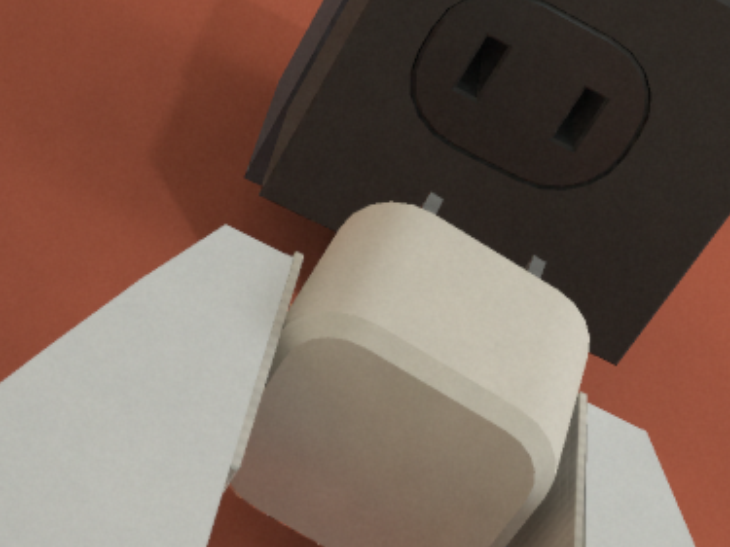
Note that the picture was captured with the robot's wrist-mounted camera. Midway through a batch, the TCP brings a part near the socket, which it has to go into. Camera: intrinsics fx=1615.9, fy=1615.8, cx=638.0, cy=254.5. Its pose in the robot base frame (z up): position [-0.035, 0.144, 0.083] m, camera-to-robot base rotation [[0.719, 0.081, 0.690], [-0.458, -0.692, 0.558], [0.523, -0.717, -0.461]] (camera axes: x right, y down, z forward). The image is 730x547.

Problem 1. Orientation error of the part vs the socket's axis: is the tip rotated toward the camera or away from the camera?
away
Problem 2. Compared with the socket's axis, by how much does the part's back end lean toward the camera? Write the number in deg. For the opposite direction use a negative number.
3.4
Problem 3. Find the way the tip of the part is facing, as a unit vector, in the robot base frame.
[0.65, 0.76, 0.01]
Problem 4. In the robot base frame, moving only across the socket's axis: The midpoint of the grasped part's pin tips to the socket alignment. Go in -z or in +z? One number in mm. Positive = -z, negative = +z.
-9.9
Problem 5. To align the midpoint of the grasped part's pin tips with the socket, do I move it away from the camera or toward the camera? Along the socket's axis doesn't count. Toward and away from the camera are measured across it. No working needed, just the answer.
toward
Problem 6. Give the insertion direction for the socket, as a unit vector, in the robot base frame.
[0.52, 0.86, 0.00]
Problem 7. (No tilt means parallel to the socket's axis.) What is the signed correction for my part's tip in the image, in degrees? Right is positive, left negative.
-8.4°
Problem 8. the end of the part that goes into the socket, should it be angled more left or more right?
left
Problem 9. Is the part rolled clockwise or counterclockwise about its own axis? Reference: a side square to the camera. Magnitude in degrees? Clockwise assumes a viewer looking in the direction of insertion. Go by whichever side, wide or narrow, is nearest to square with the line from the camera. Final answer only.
clockwise, 9.6°
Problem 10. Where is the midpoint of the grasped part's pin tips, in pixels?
[474, 246]
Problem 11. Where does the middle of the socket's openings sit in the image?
[530, 94]
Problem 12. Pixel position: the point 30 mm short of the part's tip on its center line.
[406, 404]
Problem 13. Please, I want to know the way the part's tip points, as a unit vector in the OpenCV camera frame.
[0.12, -0.48, 0.87]
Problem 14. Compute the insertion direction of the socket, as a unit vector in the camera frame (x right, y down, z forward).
[-0.02, -0.55, 0.83]
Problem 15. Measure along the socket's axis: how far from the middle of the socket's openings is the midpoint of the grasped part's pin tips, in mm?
19.1 mm
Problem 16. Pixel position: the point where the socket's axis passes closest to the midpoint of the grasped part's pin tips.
[524, 180]
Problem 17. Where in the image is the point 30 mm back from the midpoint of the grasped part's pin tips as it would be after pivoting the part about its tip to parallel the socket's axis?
[453, 427]
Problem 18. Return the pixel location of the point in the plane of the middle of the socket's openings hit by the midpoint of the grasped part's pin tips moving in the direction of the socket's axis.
[485, 157]
